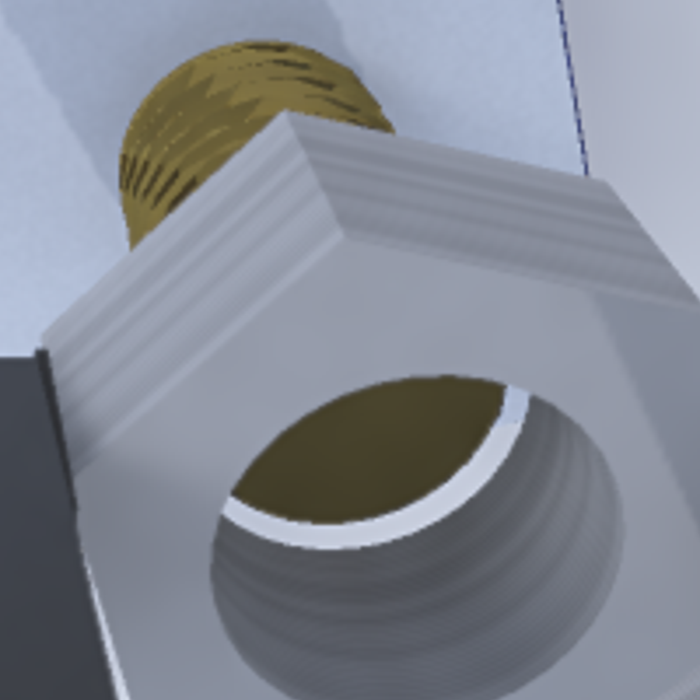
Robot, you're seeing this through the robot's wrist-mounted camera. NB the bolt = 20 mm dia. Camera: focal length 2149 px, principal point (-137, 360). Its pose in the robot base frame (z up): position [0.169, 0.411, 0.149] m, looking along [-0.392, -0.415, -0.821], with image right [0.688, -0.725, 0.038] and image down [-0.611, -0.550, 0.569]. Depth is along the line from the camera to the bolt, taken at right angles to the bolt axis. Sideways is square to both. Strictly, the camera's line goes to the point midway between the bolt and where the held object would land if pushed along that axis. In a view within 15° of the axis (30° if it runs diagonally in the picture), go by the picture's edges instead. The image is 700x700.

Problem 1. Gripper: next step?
It's lined up and straight, so guide it straight on.
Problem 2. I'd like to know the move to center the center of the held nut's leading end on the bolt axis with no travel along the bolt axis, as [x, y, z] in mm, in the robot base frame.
[-0.1, 0.0, 0.0]
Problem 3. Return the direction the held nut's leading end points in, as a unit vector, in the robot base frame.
[-0.06, -0.11, -0.99]
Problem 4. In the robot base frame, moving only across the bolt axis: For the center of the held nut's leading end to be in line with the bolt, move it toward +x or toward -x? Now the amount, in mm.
-x, 0.1 mm
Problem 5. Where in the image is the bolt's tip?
(344, 389)
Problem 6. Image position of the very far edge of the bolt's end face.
(394, 509)
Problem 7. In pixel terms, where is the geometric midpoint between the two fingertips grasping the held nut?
(361, 434)
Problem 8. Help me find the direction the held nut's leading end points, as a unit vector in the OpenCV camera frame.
[0.00, -0.46, 0.89]
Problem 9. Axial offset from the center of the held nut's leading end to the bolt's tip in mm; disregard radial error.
1.1 mm
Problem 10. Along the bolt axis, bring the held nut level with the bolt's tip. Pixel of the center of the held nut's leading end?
(345, 387)
